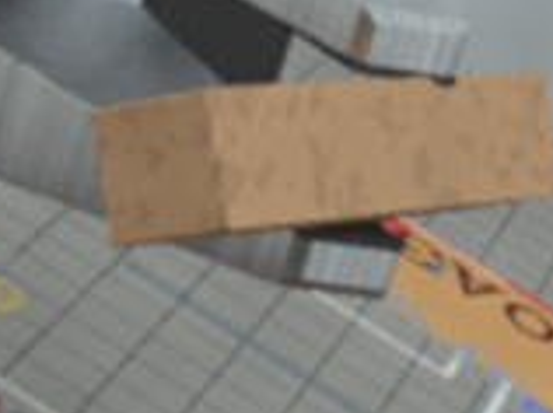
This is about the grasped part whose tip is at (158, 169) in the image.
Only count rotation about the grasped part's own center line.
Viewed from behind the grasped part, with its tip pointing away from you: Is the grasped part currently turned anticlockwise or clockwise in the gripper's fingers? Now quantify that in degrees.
Clockwise, 29°
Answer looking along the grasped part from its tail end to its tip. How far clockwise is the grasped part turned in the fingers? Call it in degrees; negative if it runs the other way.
+29
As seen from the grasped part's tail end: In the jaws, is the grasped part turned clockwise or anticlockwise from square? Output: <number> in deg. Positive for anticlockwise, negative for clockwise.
-29
